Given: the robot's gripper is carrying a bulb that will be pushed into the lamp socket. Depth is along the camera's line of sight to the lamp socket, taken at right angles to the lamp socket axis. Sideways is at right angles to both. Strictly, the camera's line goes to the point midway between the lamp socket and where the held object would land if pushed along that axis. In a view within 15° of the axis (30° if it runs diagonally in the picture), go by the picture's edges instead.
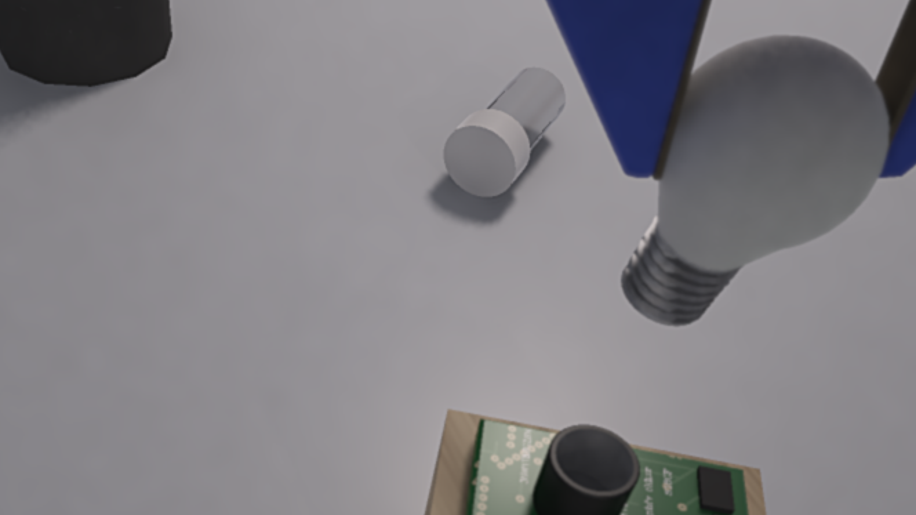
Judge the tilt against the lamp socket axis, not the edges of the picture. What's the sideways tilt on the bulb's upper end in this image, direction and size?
Right, 9°

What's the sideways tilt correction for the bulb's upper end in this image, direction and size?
Left, 9°

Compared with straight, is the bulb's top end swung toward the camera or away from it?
The top end is swung toward the camera.

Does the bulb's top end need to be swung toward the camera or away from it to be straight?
The top end needs to be swung away from the camera.

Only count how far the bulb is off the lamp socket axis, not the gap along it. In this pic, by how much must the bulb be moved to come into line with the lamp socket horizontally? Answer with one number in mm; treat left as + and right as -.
-0.9 mm

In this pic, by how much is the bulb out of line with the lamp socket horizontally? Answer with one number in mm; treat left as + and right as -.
+0.9 mm

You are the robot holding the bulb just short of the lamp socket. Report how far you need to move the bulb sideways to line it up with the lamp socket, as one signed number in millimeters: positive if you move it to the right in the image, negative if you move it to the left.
+0.9 mm
